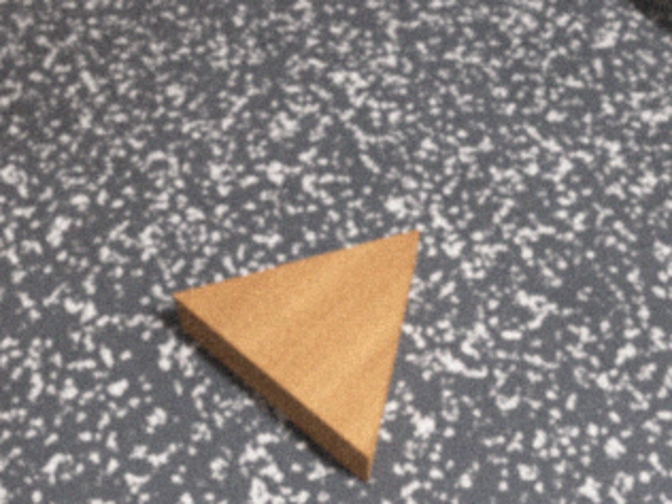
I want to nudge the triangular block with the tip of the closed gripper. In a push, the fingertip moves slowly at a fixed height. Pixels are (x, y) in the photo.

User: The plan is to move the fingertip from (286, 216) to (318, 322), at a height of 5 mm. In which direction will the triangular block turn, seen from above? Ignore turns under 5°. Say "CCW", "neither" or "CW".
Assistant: neither
